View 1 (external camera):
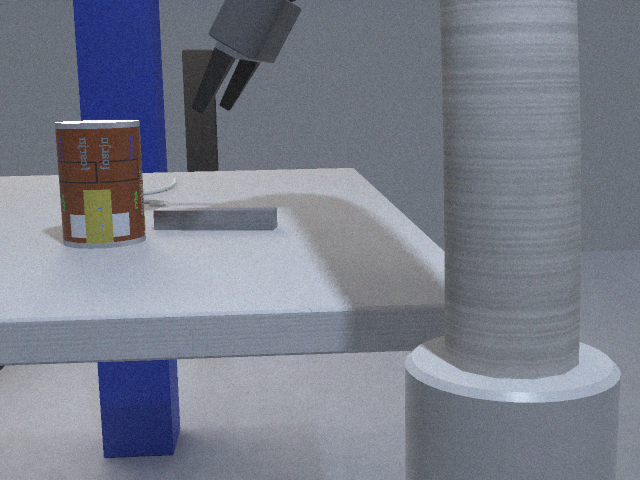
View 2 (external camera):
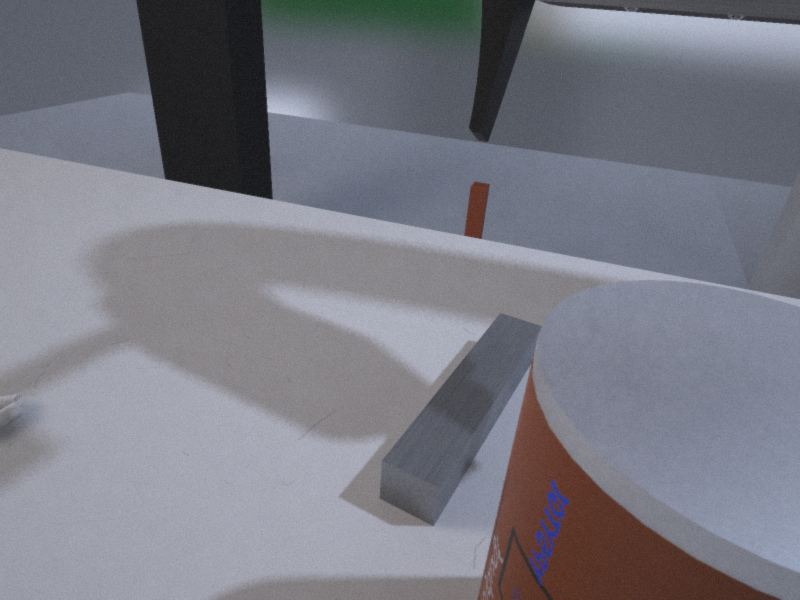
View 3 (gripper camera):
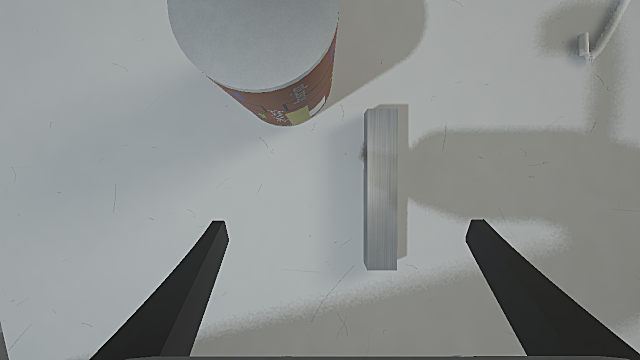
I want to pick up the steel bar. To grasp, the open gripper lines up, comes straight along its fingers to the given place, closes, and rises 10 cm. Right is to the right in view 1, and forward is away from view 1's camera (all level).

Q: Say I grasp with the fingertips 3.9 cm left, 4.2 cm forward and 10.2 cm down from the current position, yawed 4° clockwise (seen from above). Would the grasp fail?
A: No.
